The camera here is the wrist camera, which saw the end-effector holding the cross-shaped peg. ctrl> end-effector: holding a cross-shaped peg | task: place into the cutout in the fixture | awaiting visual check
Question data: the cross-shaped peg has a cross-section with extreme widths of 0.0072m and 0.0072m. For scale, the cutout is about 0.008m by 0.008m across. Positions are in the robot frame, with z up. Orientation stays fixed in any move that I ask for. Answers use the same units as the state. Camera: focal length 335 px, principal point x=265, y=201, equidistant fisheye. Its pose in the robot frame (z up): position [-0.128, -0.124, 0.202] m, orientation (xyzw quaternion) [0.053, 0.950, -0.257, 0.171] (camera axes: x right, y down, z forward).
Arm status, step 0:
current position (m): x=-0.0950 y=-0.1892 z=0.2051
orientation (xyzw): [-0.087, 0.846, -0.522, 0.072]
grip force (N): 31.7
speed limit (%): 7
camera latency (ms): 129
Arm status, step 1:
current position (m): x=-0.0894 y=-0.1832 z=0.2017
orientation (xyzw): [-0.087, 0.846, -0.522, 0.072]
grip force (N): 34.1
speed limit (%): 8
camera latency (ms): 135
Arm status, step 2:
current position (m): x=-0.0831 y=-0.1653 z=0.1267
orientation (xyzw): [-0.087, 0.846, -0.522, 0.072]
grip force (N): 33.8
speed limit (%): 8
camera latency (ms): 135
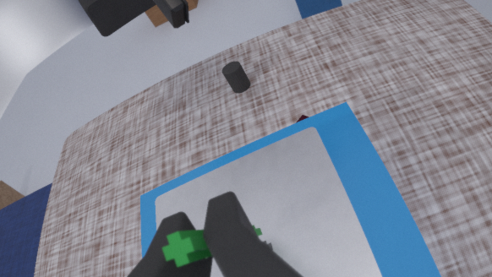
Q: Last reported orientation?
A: [-0.087, 0.846, -0.522, 0.072]

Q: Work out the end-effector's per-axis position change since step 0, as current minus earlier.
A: x=0.0119 y=0.0239 z=-0.0784

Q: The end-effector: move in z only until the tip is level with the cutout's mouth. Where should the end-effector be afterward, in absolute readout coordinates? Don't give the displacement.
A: x=-0.0831 y=-0.1653 z=0.1187
